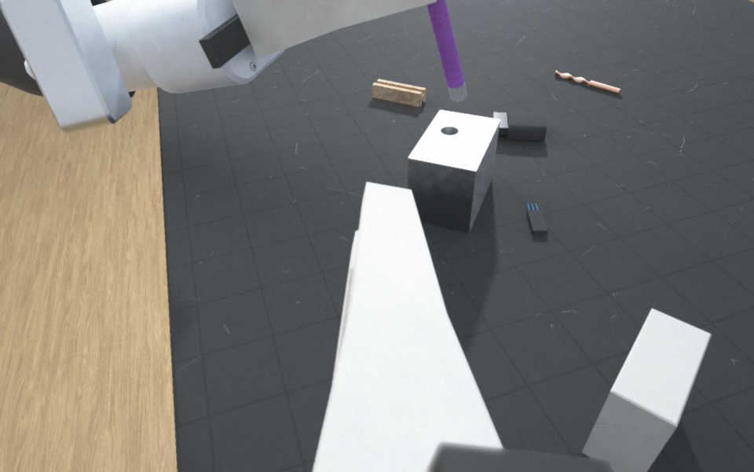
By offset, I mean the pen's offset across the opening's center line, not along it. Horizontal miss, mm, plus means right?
4.2 mm

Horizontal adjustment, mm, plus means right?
-4.2 mm

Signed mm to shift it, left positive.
4.2 mm

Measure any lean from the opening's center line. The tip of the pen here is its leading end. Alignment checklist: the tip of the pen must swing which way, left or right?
left

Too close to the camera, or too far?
Too close.

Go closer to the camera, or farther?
Farther.

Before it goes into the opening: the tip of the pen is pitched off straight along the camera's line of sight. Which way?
Away from the lens
